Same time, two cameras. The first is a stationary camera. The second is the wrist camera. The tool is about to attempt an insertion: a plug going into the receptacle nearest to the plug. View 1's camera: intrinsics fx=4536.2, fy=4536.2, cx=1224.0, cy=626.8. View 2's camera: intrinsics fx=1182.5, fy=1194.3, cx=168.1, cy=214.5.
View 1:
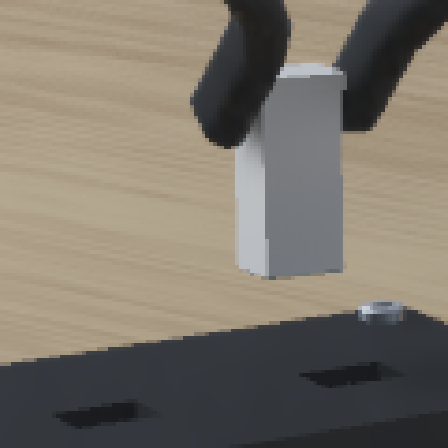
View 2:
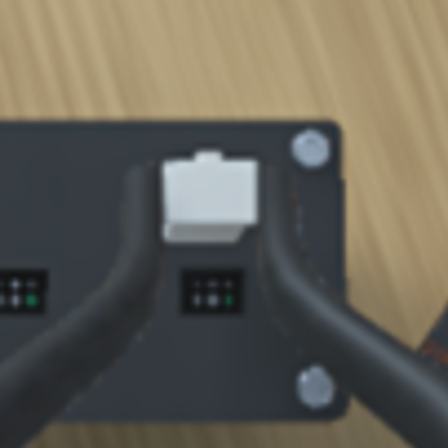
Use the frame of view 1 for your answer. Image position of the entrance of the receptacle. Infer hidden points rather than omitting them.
[353, 374]
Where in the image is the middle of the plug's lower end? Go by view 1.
[291, 270]
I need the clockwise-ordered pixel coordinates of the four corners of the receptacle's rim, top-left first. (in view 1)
[297, 374], [377, 361], [408, 375], [328, 388]
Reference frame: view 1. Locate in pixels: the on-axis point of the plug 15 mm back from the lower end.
[288, 149]
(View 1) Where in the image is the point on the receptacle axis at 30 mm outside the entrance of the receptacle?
[342, 132]
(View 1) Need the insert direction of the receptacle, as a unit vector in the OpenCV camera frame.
[-0.02, 0.95, 0.31]
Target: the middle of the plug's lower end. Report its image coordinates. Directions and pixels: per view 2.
[199, 218]
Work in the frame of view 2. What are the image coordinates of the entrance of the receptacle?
[212, 291]
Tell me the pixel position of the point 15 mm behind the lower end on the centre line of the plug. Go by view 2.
[205, 203]
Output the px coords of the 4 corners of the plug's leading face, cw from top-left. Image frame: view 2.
[165, 194], [232, 193], [234, 242], [165, 243]
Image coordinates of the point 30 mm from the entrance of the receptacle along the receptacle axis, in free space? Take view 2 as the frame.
[220, 277]
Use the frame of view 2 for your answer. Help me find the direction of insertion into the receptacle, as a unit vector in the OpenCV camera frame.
[0.00, 0.13, 0.99]
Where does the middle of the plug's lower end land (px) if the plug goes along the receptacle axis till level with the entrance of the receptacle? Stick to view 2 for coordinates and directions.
[197, 227]
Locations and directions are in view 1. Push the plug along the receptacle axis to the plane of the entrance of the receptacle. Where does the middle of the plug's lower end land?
[295, 359]
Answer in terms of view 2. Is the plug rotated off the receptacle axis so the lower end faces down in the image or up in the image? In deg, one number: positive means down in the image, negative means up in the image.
+1.1
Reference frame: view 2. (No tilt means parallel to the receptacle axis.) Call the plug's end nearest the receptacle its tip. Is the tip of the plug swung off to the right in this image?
No.
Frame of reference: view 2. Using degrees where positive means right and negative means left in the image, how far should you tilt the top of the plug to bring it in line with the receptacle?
-1.9°
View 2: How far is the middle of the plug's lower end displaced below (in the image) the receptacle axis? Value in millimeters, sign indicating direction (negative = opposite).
-10.4
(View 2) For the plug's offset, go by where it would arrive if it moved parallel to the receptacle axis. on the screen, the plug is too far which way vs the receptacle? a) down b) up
b
